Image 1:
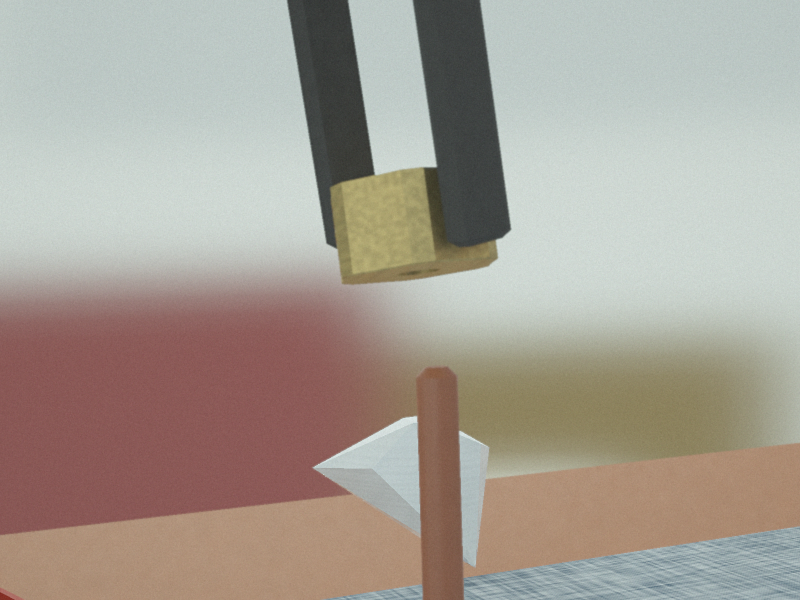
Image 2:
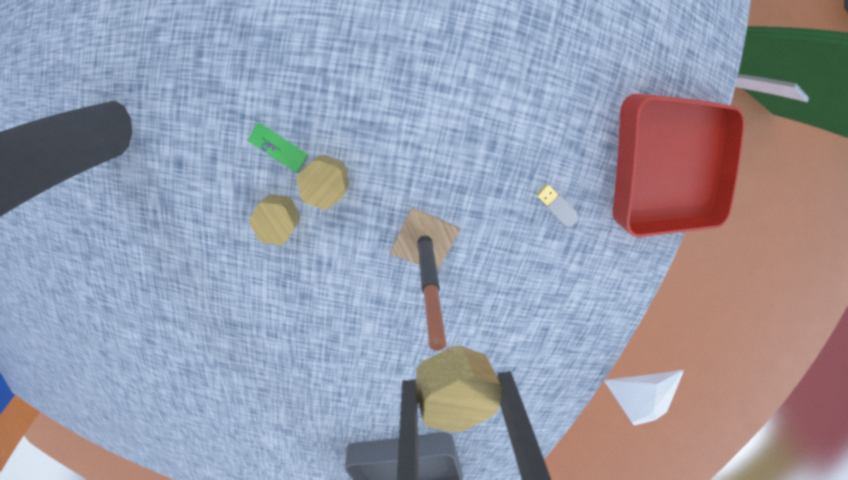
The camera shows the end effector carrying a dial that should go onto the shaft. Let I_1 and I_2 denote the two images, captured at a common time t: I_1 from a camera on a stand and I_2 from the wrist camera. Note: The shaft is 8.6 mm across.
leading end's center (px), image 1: [418, 272]
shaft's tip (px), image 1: [436, 366]
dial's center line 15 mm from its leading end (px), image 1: [408, 200]
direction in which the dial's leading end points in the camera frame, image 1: [0.13, 0.99, -0.07]
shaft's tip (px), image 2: [438, 347]
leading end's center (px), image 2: [451, 375]
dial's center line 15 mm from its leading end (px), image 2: [461, 400]
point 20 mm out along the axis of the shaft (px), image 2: [441, 377]
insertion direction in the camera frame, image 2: [-0.05, -0.43, 0.90]
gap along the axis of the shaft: 19.3 mm
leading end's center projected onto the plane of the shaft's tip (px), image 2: [447, 345]
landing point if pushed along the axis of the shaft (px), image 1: [421, 365]
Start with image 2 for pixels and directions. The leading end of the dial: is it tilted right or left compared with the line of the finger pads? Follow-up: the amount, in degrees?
left, 9 deg
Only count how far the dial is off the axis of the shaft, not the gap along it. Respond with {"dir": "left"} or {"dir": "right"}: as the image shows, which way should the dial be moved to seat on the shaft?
{"dir": "left"}
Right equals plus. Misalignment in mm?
4.4 mm
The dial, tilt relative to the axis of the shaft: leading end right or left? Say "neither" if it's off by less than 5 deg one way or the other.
left
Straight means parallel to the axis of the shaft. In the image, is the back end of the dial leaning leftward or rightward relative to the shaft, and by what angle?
Rightward, 8°
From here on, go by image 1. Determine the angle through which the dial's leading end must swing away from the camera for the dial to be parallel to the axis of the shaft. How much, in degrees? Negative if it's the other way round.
6
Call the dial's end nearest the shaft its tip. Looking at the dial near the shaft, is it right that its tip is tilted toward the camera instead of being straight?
Yes
